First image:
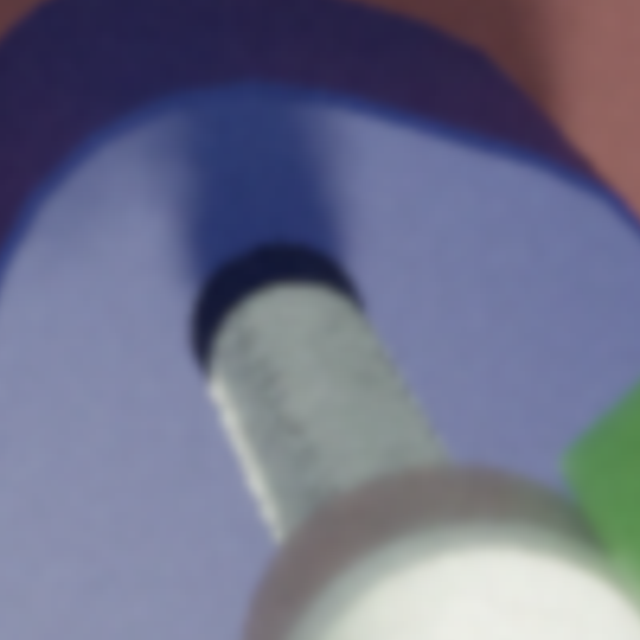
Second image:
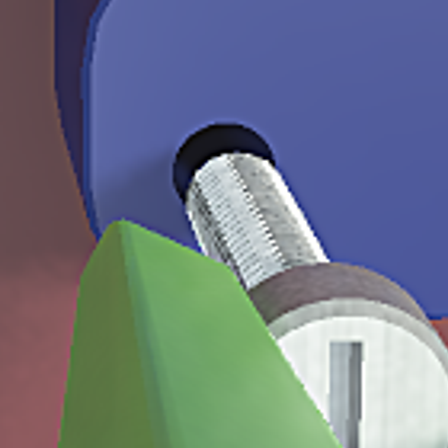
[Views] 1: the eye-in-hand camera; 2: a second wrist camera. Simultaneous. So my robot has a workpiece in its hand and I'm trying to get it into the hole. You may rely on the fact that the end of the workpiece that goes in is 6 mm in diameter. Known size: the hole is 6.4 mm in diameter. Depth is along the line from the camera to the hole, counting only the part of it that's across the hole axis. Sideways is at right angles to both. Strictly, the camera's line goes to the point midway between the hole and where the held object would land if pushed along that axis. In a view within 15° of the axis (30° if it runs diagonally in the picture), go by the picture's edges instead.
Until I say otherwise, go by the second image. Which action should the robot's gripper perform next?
It's lined up and straight, so slide it straight in.
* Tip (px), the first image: x=294, y=362
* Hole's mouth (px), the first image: x=277, y=327
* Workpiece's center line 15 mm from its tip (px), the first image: x=374, y=520
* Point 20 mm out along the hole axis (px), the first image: x=383, y=533
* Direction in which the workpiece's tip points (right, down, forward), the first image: [0.00, -0.22, 0.98]
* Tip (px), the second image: x=234, y=197
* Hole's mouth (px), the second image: x=224, y=171
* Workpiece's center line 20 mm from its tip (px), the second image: x=299, y=329
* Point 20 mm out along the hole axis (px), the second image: x=285, y=293
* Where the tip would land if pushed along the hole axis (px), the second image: x=222, y=174
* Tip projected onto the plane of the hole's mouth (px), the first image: x=274, y=323

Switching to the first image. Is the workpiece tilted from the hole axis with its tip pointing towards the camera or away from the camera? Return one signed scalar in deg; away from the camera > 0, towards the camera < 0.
0

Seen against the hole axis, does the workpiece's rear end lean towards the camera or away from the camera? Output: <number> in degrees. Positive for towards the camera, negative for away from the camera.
0
